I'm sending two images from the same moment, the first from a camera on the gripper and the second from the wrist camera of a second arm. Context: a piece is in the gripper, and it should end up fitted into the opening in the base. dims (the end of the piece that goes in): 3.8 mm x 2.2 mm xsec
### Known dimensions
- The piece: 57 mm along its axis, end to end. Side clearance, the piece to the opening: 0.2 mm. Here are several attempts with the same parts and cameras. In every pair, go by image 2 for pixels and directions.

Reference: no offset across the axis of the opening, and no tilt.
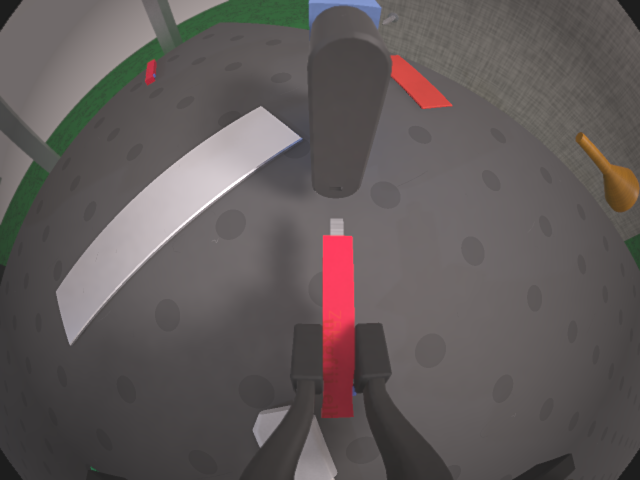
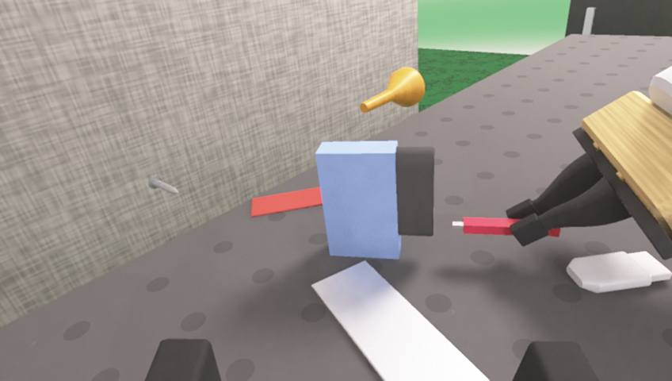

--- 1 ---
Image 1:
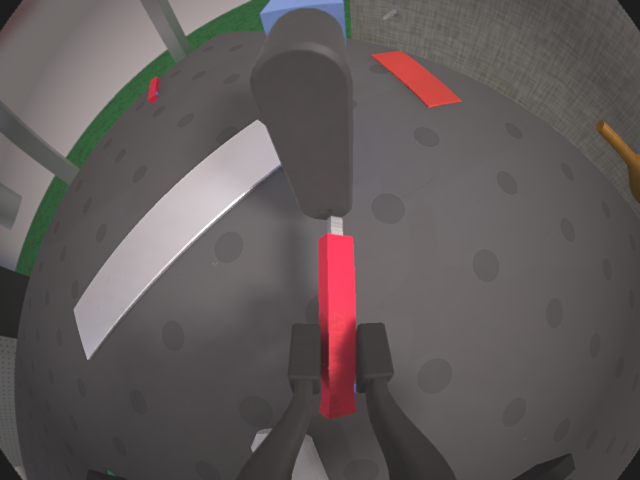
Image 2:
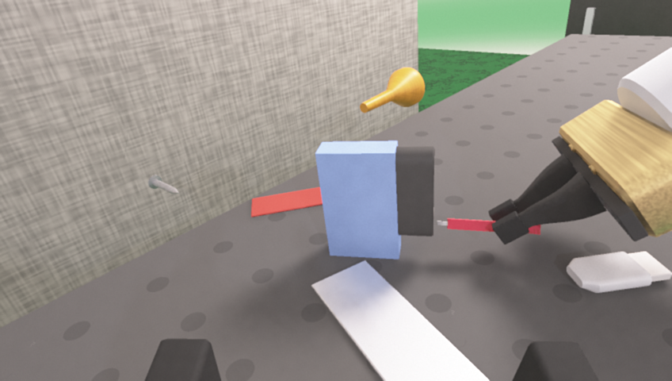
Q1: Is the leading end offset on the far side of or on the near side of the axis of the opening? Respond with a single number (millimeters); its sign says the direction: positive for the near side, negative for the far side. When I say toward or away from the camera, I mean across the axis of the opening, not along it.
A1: -2.7

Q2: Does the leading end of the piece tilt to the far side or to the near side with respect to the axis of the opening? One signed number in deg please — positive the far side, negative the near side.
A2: -2

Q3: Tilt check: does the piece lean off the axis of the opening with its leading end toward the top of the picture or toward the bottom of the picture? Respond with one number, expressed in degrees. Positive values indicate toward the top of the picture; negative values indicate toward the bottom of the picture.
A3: +2
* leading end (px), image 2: [437, 222]
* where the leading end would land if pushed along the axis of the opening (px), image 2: [433, 222]
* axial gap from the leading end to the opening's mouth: 2.0 mm

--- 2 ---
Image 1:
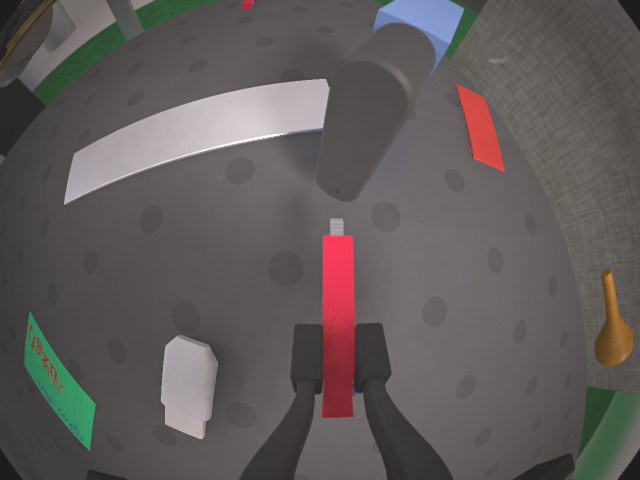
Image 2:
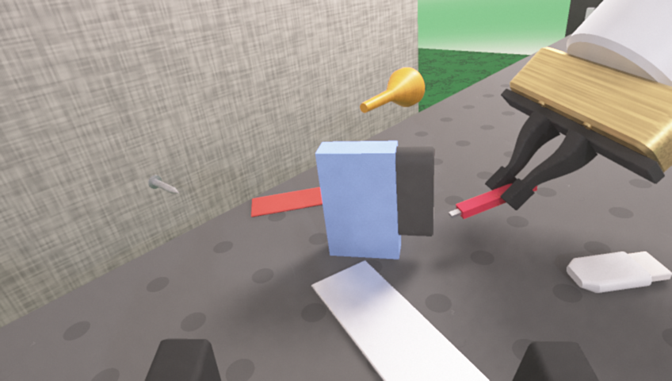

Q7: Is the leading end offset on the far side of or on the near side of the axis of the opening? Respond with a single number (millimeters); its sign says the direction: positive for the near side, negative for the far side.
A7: -3.1

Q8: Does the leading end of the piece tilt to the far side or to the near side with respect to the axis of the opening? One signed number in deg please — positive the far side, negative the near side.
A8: -20

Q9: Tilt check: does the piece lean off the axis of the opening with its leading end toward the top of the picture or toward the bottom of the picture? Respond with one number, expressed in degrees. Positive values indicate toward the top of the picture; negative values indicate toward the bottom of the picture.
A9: -22
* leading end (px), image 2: [450, 215]
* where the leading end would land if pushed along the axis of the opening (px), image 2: [433, 214]
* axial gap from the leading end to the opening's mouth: 9.7 mm

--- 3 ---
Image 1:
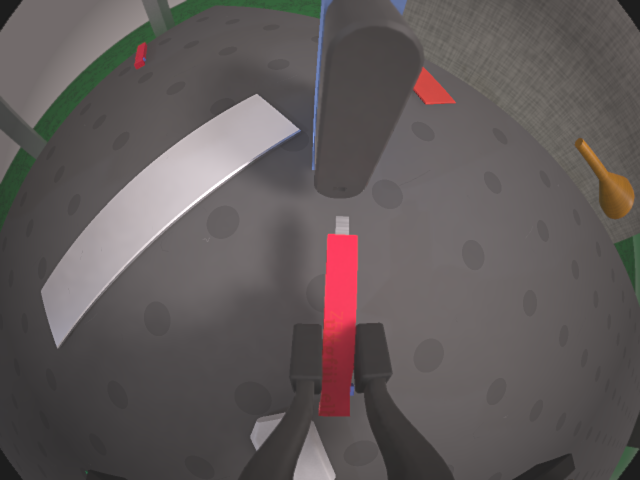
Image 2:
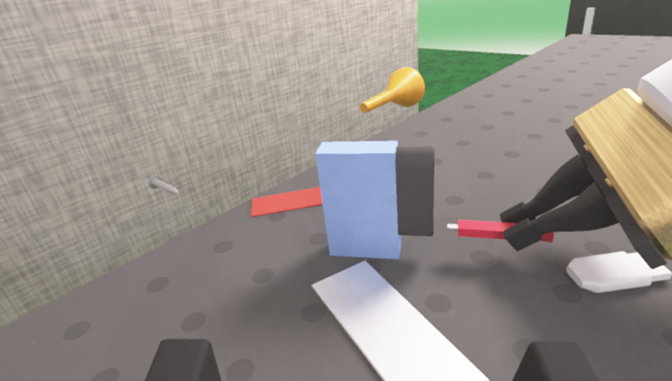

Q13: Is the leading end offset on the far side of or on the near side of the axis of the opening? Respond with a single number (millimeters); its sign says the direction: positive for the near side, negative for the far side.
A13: -2.1

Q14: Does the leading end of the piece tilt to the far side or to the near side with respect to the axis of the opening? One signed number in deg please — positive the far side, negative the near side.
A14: +1

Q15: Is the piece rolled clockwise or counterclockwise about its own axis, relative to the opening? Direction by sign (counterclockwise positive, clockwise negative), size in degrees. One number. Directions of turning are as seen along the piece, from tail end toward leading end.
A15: +3

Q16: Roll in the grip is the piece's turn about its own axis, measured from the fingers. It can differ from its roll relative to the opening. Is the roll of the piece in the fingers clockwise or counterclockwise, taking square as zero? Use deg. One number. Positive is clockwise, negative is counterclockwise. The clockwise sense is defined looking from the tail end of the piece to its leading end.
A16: 0

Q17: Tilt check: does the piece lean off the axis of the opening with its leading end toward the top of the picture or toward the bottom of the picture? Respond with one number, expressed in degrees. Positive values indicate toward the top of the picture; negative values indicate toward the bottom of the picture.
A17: +2
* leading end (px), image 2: [447, 227]
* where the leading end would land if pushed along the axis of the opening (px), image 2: [433, 226]
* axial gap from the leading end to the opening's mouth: 8.0 mm

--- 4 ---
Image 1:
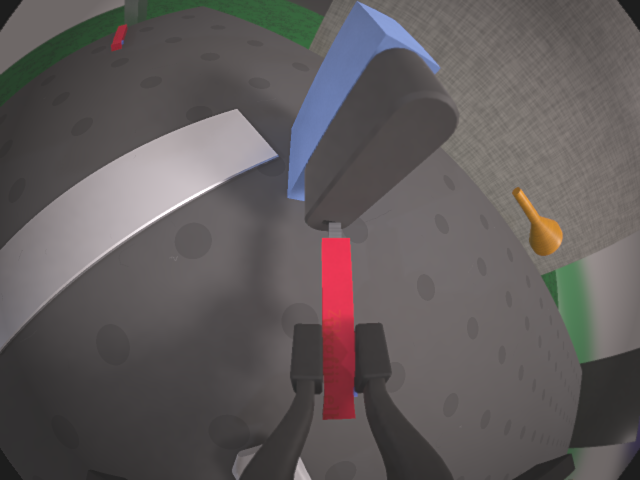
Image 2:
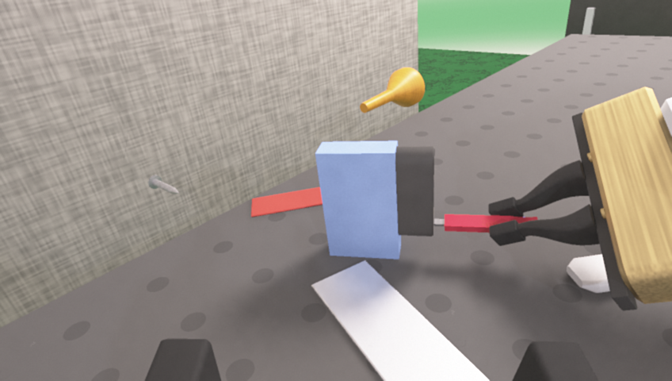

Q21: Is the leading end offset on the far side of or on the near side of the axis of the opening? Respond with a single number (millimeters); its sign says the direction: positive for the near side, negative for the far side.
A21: -1.7

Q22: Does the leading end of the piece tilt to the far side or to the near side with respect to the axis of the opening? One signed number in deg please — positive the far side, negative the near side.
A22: +2

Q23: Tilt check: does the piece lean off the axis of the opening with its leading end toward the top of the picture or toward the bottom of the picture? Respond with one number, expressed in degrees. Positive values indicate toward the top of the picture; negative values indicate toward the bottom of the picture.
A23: 0
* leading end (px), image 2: [433, 222]
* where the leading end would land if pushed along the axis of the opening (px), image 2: [433, 222]
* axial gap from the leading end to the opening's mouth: 0.2 mm
